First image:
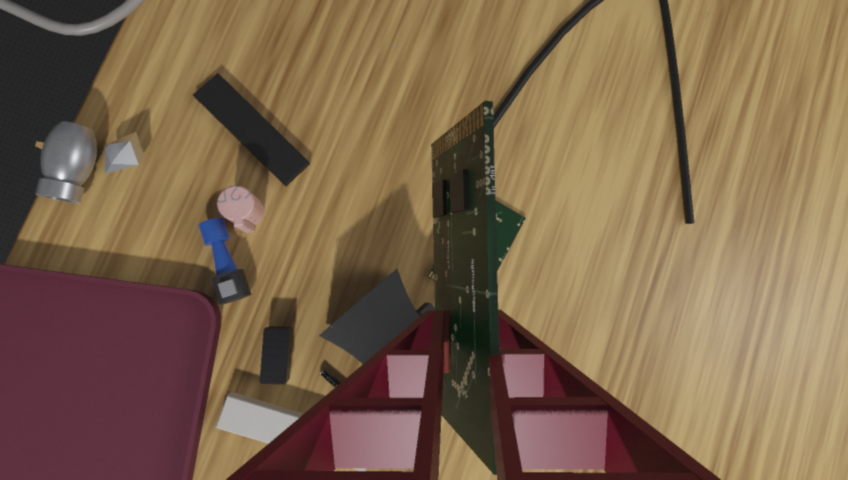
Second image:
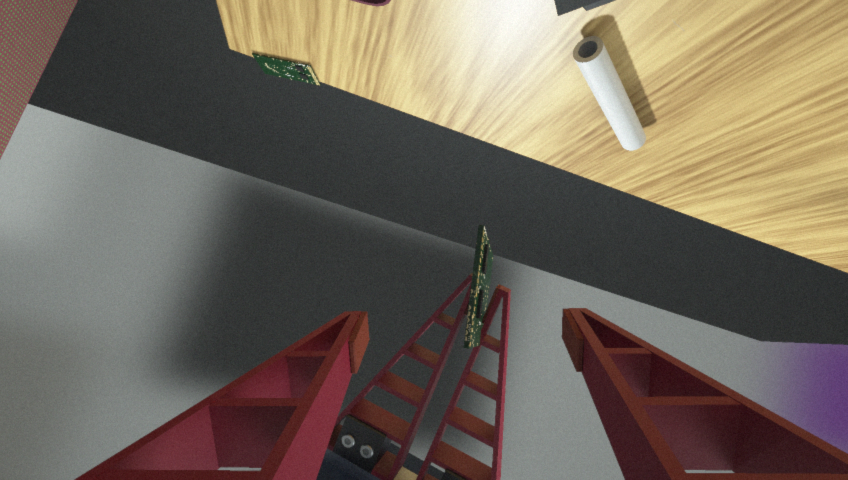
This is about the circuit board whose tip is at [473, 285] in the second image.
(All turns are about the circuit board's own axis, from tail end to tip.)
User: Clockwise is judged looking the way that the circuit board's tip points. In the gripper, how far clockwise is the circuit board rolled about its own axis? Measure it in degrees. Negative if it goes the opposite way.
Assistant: 17.7
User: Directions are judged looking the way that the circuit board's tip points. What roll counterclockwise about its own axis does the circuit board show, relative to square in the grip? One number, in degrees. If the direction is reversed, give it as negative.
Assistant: -17.7
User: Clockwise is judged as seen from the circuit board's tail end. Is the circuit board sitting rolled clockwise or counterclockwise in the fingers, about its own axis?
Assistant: Clockwise
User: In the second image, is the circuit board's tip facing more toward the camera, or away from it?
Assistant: Toward
